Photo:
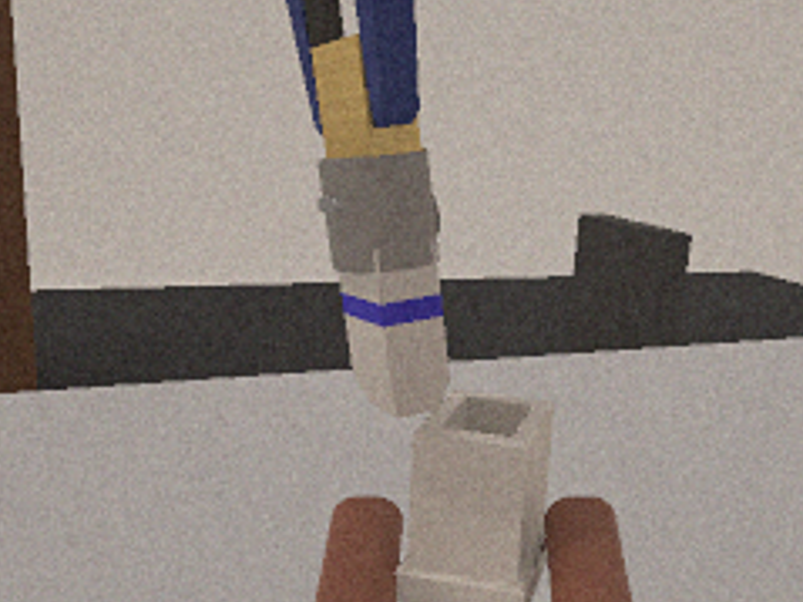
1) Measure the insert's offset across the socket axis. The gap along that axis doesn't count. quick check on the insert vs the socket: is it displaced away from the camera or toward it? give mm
toward the camera, 6.1 mm
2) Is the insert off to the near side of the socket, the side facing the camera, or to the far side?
near
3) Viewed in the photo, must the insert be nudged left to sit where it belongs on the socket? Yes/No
No
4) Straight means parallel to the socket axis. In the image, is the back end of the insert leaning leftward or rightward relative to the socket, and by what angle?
Leftward, 9°
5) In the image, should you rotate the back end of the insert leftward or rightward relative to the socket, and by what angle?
Rightward, 9°
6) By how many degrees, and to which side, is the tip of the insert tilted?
9° to the right
